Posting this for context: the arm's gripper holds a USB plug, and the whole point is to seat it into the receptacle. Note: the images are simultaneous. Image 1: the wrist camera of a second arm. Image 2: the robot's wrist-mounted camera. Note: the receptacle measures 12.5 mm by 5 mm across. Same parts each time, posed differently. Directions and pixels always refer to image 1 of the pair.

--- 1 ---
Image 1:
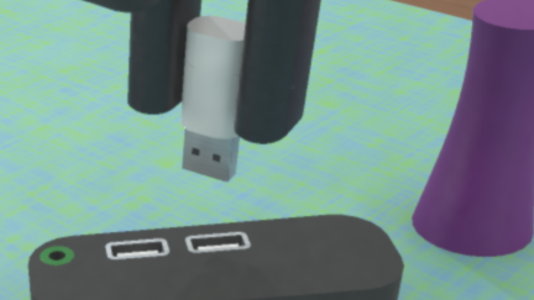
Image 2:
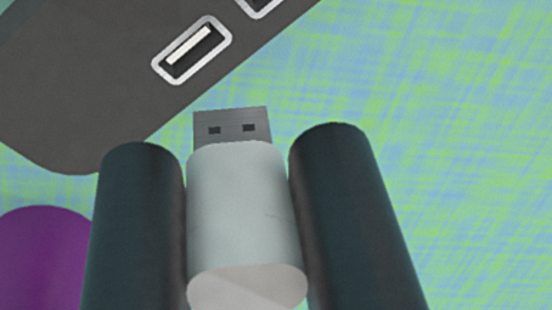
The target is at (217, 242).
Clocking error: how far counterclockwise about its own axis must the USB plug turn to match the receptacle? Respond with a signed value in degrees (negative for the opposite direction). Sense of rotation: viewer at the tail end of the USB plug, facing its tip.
37

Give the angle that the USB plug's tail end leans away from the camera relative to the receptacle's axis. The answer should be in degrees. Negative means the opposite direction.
-2

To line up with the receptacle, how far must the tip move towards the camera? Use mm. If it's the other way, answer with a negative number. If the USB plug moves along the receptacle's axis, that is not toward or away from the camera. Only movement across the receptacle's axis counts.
5.5

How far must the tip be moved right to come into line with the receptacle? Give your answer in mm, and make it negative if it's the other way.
3.0

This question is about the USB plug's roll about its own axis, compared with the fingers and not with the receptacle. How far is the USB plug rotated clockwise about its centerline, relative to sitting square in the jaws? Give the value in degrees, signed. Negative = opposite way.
1

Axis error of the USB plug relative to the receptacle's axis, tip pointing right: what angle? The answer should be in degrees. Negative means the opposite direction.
-2

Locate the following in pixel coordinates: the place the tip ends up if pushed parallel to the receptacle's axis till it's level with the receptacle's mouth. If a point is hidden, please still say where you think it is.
(205, 229)

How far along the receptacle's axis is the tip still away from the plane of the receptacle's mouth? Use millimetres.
16.1 mm

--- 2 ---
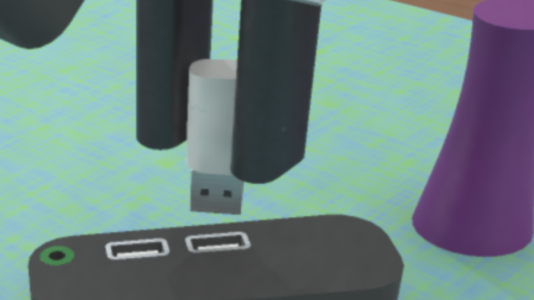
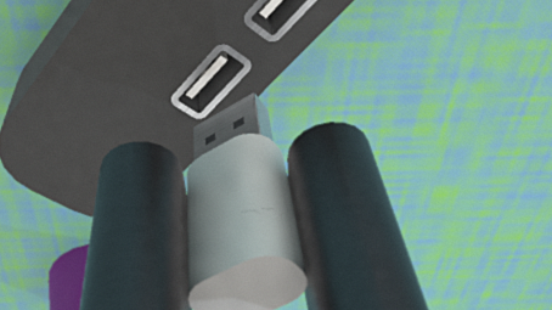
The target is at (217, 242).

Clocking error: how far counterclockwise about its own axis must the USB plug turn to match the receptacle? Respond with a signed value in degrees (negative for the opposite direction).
17

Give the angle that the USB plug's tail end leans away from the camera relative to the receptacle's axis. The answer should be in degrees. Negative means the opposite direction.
0

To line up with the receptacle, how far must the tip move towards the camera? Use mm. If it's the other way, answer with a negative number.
3.7

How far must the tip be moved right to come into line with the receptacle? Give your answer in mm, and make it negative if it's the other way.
0.8

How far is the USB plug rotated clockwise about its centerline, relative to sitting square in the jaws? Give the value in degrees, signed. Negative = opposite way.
-29

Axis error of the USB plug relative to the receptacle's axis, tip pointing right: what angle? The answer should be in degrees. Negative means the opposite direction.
0

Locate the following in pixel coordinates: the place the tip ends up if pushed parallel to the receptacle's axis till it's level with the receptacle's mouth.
(214, 233)

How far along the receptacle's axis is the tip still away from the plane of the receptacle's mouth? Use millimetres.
7.0 mm

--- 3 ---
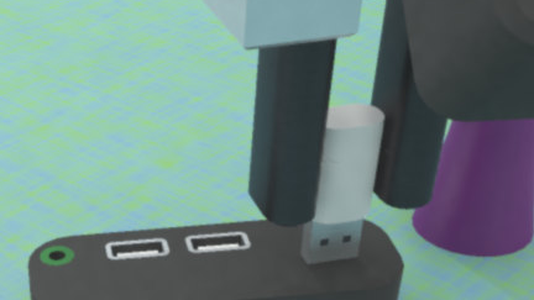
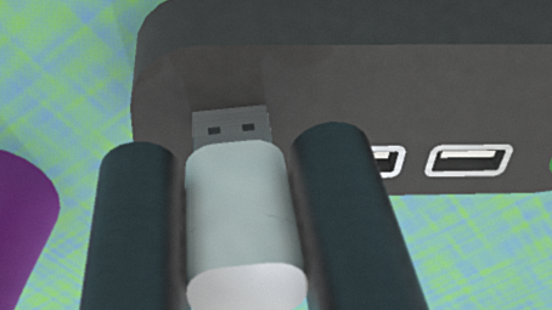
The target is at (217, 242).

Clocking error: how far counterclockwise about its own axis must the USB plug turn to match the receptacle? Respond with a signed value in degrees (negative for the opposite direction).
-6

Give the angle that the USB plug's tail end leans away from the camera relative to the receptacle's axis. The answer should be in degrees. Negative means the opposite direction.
0

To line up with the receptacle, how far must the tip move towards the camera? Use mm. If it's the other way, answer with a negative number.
-3.0

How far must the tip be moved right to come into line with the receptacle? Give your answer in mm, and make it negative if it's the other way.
-25.6

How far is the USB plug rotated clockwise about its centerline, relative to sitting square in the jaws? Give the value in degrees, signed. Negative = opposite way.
0

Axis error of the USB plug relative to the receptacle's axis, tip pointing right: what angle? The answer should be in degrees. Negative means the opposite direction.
0

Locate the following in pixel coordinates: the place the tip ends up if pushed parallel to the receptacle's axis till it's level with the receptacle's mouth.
(328, 257)

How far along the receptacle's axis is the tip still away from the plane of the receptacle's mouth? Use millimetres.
0.5 mm

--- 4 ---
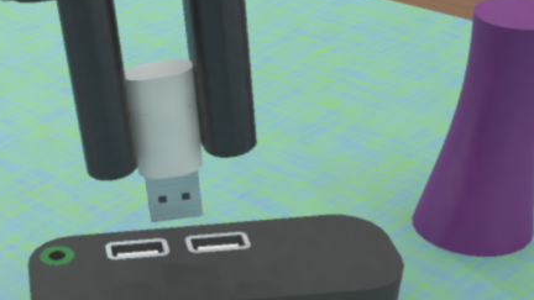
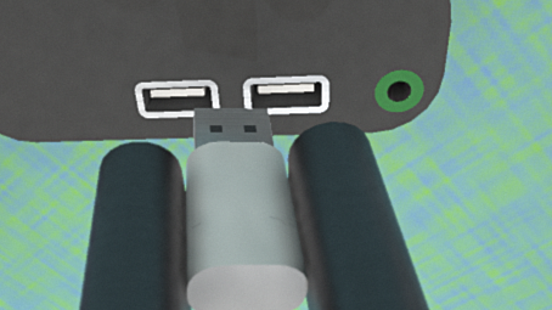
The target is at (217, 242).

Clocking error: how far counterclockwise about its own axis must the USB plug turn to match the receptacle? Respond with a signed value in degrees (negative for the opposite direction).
8

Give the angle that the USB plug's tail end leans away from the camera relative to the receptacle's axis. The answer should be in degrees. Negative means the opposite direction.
4

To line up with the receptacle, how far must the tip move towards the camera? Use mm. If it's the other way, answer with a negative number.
-3.3

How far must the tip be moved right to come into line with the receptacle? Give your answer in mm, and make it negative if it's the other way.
9.8

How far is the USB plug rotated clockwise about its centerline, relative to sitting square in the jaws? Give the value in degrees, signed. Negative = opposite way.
8

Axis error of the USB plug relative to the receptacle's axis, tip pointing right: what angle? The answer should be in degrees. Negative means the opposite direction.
8

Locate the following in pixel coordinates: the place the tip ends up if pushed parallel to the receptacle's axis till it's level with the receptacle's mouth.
(175, 248)

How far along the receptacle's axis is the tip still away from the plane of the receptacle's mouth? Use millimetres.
9.4 mm
